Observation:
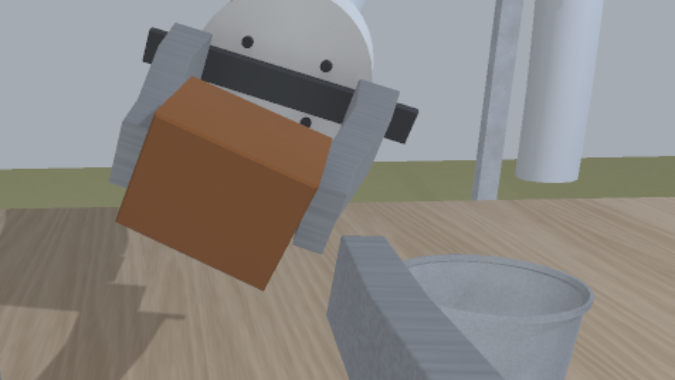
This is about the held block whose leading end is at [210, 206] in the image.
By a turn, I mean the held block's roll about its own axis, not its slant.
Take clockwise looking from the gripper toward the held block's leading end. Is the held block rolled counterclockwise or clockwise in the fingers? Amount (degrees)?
Counterclockwise, 6°
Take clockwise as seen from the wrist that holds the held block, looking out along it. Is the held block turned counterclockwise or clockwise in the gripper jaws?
Counterclockwise
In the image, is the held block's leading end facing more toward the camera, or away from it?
Toward
